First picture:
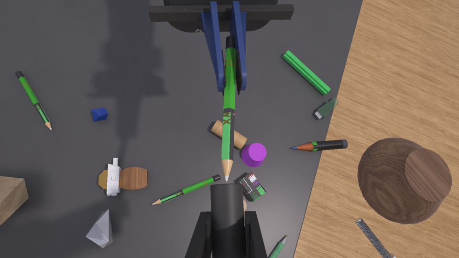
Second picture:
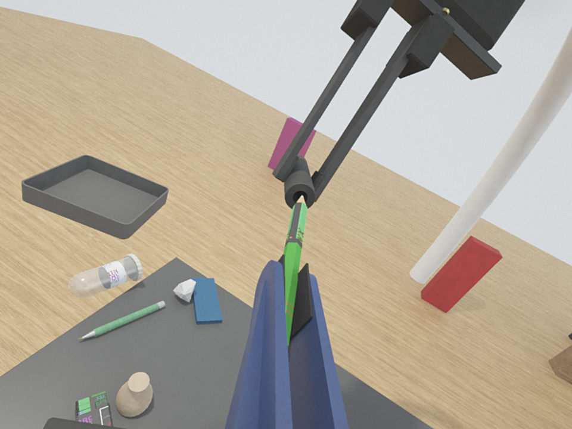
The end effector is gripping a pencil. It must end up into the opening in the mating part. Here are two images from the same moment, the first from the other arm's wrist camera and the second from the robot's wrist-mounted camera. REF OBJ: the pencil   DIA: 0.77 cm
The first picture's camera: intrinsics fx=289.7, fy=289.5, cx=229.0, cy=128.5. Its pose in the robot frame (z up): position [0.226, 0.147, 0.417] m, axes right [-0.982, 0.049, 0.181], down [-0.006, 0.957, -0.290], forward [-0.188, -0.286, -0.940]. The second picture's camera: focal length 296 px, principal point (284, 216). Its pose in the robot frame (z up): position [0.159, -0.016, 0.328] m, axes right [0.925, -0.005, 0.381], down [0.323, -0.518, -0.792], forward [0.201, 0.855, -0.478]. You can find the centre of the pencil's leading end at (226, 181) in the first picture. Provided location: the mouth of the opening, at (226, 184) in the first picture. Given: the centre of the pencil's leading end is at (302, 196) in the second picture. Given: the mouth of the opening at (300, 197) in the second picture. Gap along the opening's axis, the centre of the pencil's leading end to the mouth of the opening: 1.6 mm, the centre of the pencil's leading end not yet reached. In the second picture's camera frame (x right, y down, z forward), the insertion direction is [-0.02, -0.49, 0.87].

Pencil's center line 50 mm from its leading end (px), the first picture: (229, 101)
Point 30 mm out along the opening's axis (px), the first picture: (224, 131)
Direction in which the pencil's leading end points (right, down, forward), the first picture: [-0.03, 0.91, -0.42]
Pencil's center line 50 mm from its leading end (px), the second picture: (291, 259)
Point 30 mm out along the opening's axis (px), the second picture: (304, 225)
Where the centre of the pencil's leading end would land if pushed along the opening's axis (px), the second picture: (301, 194)
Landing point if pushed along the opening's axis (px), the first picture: (226, 184)

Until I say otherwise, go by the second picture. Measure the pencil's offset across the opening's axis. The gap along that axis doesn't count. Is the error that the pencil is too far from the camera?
No

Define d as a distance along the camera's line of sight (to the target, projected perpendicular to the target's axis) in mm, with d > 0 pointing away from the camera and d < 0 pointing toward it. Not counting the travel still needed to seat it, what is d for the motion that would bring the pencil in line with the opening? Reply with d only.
1.4

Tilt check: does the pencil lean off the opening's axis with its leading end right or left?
Right

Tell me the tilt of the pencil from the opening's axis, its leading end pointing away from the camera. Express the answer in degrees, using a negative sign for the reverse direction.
-5

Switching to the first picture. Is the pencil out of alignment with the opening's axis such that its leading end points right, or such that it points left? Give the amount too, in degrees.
Left, 4 deg

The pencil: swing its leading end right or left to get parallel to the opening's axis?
Right

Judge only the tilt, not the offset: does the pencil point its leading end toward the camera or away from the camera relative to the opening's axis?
Toward

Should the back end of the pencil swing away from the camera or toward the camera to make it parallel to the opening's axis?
Toward
